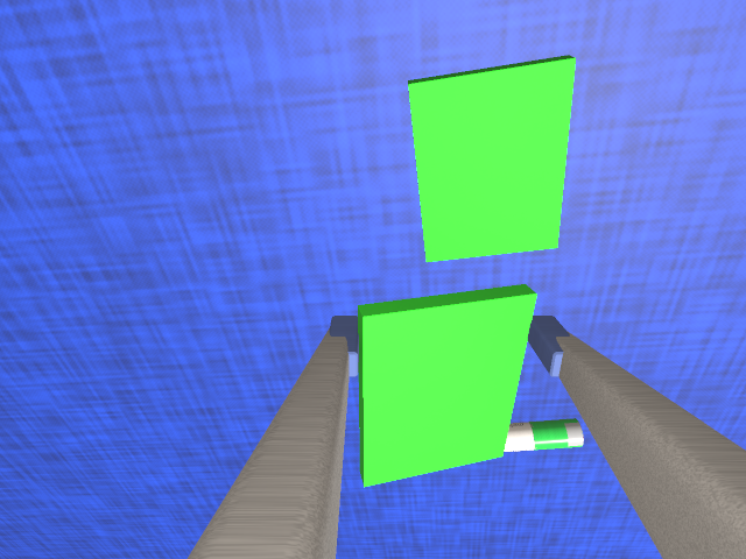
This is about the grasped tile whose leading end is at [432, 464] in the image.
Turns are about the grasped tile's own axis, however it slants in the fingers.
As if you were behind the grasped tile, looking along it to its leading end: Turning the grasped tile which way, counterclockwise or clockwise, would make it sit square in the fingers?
clockwise

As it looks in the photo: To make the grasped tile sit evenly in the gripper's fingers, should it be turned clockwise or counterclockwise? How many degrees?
clockwise, 14 deg

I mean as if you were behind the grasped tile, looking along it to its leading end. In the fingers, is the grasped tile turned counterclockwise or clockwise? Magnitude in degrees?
counterclockwise, 14 deg

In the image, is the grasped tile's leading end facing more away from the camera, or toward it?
away

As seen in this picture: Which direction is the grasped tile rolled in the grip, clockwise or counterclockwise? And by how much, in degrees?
counterclockwise, 14 deg
